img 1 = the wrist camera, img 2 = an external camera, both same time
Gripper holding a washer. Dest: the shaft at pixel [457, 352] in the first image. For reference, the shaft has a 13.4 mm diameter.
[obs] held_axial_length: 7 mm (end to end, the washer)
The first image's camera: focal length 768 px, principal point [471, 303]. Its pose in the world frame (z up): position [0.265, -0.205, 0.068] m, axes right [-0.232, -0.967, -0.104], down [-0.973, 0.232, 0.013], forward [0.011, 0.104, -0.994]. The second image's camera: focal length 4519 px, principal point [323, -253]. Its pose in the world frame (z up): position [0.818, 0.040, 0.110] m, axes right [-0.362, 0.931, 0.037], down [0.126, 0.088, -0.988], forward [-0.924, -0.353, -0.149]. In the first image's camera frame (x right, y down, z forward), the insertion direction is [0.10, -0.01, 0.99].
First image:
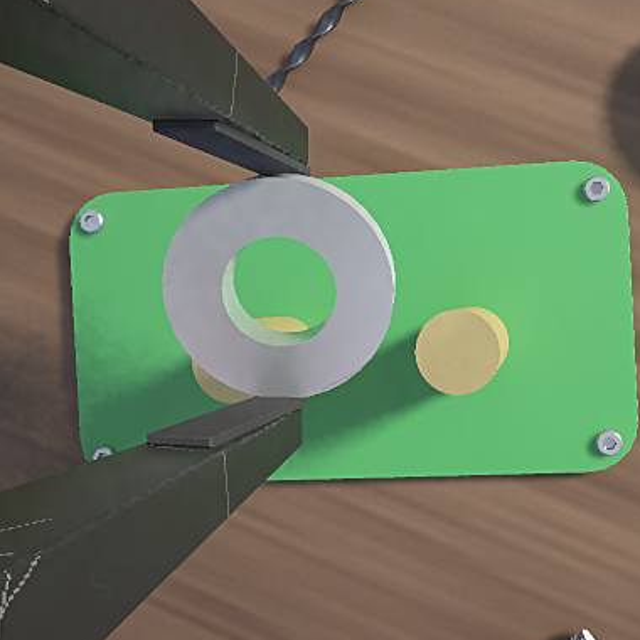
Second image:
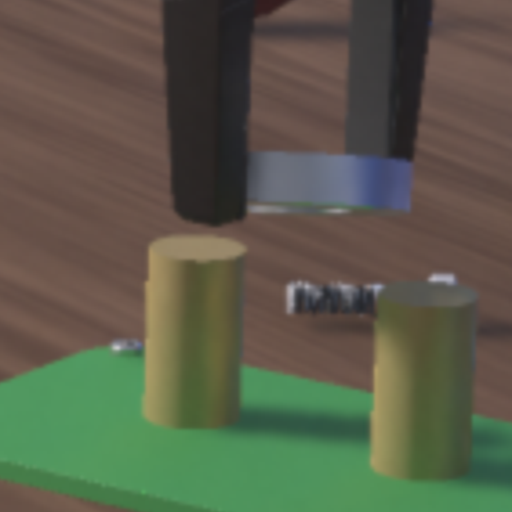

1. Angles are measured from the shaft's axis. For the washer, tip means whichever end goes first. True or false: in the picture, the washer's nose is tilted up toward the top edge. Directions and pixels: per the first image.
True

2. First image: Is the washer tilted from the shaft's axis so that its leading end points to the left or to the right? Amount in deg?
9.6° left

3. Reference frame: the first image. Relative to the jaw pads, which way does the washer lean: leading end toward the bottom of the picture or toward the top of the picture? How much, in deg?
13.8° up

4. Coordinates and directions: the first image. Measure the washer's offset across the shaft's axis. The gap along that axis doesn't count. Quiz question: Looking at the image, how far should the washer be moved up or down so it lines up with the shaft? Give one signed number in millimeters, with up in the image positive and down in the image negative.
-11 mm

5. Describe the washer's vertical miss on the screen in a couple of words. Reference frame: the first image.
Too far up

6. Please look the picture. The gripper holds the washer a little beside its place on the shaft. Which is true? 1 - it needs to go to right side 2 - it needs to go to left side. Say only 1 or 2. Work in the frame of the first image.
1

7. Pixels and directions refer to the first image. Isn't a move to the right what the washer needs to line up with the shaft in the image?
Yes
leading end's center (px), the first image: [287, 281]
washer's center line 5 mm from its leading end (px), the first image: [281, 289]
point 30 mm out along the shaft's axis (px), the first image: [426, 372]
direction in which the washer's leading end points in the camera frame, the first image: [-0.07, -0.25, 0.96]
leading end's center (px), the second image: [293, 209]
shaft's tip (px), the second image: [197, 247]
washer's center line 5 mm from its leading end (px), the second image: [294, 172]
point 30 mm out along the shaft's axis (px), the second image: [204, 35]
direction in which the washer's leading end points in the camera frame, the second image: [-0.04, 0.99, -0.15]
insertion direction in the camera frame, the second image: [-0.04, 0.99, 0.15]
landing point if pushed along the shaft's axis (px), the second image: [290, 294]
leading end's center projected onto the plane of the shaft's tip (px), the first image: [312, 282]

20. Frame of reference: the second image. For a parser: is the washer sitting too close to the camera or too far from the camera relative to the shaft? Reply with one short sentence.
It is too close to the camera.

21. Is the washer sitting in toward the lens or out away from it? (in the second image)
in
